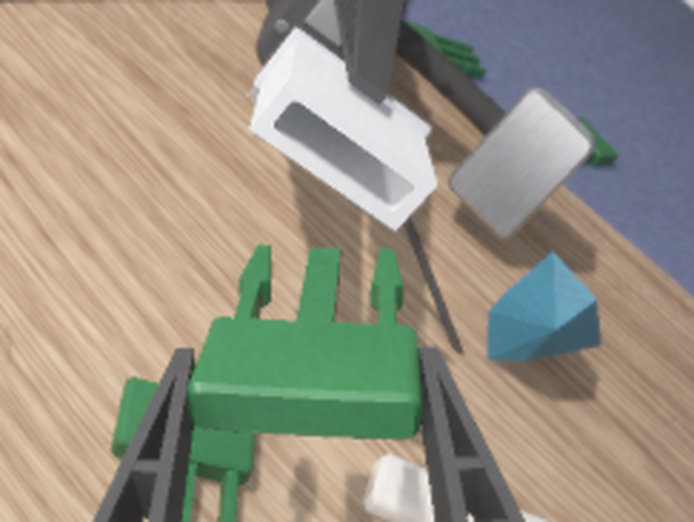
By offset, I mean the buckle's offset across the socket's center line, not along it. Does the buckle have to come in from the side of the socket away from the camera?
Yes
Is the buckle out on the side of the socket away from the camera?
Yes
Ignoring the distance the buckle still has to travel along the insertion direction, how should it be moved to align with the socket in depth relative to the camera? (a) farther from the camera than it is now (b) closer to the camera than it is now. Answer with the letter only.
b
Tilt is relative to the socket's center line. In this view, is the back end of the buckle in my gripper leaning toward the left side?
Yes
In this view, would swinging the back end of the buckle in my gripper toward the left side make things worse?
Yes
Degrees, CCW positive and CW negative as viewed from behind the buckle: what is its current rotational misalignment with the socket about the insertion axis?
38°
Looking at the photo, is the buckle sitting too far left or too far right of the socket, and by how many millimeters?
Too far left, 4.4 mm
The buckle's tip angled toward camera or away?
away
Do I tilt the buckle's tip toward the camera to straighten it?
Yes.
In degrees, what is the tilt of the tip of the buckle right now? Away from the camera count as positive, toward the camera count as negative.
+3°
